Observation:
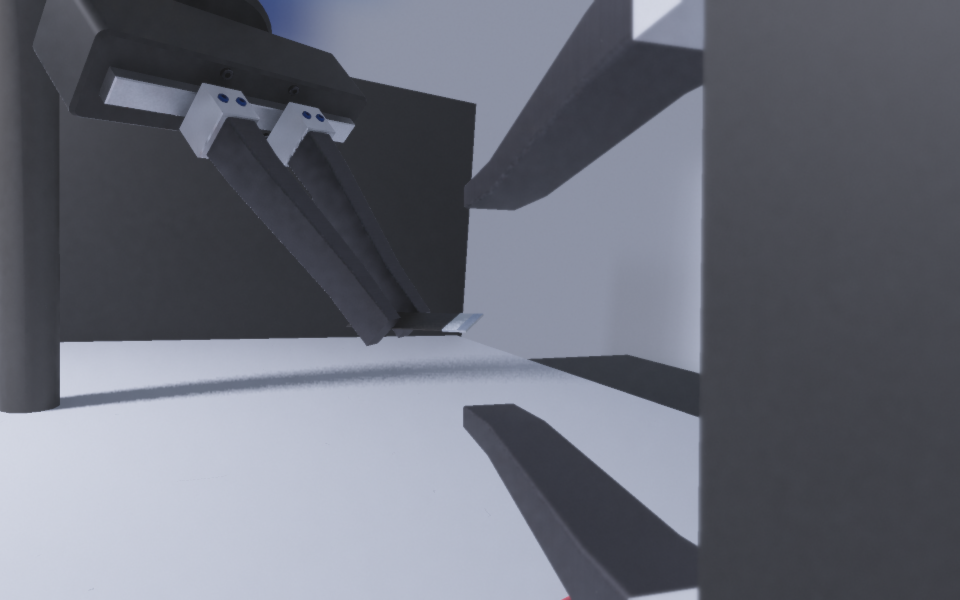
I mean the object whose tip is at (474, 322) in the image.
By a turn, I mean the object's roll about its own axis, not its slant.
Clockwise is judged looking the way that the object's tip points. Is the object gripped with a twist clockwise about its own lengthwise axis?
Yes

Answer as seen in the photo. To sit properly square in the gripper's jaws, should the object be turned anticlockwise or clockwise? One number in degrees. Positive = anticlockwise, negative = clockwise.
-19

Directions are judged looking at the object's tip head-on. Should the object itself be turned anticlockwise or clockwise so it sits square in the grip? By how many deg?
Clockwise, 19°
